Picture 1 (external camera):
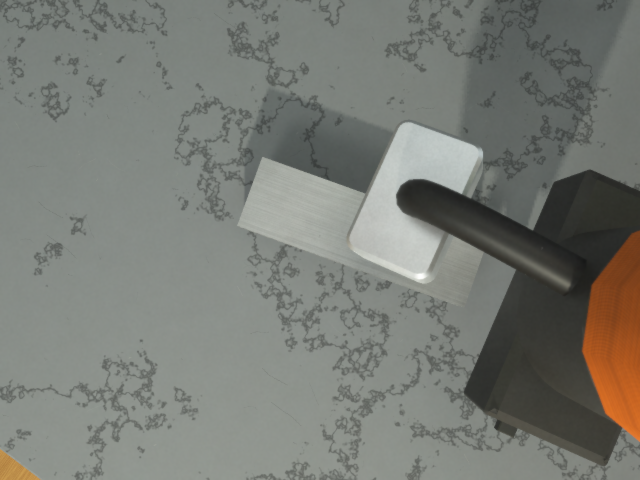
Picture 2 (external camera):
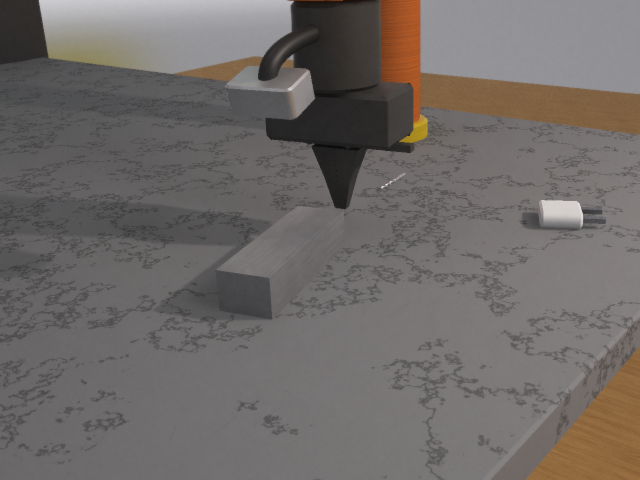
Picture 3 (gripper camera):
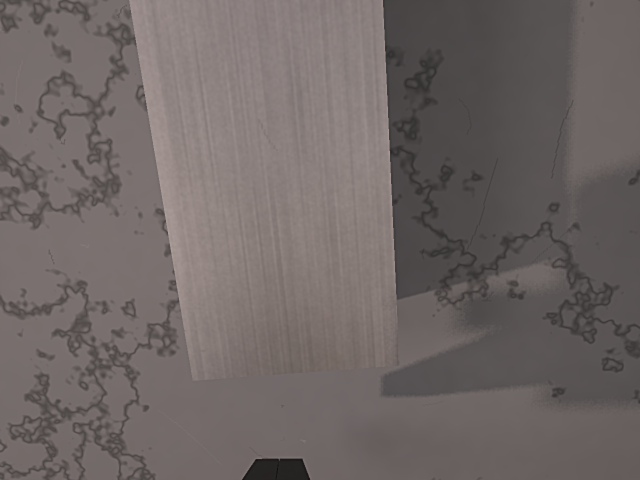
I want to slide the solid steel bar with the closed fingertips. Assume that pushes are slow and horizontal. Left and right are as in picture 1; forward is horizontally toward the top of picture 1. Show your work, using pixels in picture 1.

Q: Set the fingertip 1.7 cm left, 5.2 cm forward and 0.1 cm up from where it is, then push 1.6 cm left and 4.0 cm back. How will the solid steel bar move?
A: Center of mass: (361, 233)
Path: (486, 208) to (458, 281)
Looking along the push, its line passes 6.0 cm left of the center of mass.
Pushing on the left turns it clockwise.
Answer: It slides, and turns clockwise by about 20° (seen from above).
